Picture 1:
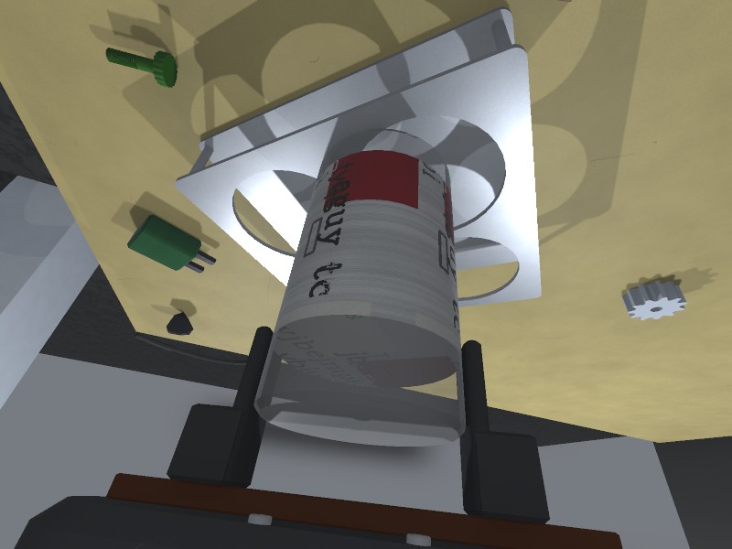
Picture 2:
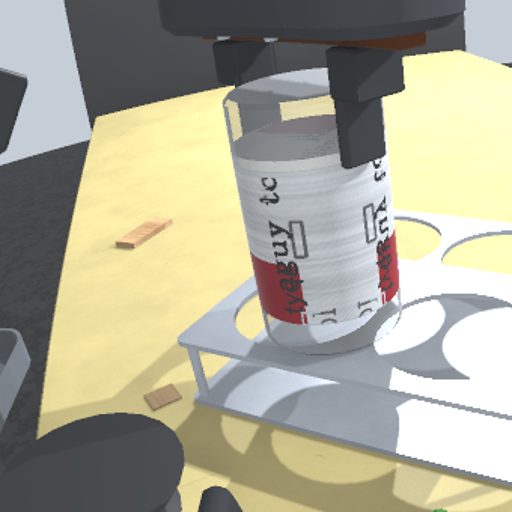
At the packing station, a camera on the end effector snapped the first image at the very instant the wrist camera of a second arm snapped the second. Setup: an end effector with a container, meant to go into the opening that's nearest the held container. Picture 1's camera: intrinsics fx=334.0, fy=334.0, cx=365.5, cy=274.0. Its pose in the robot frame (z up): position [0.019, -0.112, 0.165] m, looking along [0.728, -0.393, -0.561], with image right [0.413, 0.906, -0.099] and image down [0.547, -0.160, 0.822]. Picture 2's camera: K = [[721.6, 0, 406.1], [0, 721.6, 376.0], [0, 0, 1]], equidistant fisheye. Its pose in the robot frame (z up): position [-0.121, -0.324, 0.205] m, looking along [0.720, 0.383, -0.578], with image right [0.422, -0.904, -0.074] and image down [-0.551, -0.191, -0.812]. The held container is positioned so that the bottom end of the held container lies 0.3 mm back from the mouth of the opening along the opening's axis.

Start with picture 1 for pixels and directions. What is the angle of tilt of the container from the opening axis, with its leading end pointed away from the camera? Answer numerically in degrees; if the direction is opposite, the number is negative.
0

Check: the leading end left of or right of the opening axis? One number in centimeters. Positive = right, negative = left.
-2.08

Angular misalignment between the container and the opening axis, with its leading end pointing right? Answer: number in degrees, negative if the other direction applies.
0

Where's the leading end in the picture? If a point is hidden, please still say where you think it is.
(383, 186)

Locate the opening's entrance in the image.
(426, 186)

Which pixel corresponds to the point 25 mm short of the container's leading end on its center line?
(379, 223)

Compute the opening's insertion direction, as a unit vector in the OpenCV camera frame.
[0.10, -0.82, 0.56]

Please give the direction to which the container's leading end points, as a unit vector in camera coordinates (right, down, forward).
[0.10, -0.82, 0.57]

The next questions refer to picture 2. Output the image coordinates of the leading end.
(334, 319)

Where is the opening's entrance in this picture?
(306, 306)

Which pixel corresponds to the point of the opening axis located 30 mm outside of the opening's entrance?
(297, 250)

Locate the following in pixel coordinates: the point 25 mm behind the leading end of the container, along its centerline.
(326, 271)

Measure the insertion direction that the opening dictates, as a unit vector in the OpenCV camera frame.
[0.07, 0.81, 0.58]

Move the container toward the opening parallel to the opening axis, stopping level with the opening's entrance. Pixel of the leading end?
(334, 319)

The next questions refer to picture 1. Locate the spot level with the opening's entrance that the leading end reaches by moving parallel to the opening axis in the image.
(383, 185)
